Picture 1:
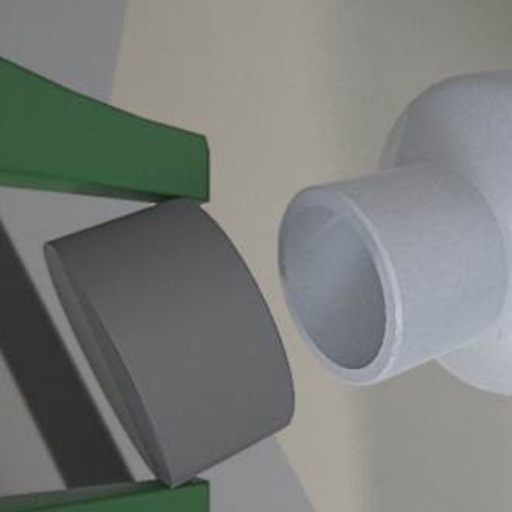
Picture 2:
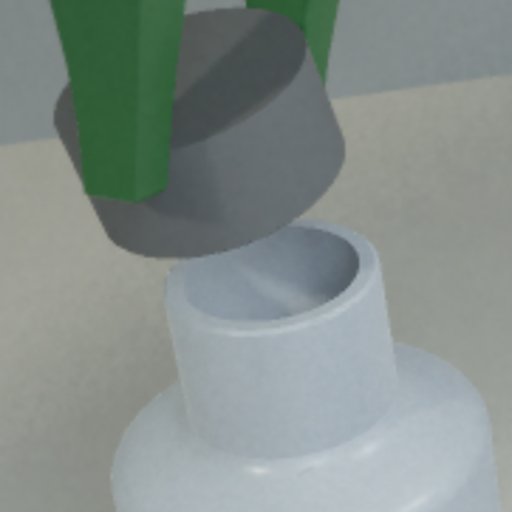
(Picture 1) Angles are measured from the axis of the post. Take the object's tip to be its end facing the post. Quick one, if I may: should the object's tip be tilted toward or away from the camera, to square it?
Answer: Away
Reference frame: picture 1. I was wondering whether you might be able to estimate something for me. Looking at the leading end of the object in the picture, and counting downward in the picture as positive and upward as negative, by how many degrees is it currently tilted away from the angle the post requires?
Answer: -6°
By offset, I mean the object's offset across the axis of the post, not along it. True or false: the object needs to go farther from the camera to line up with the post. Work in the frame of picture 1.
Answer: False
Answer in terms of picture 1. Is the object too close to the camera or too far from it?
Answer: Too far
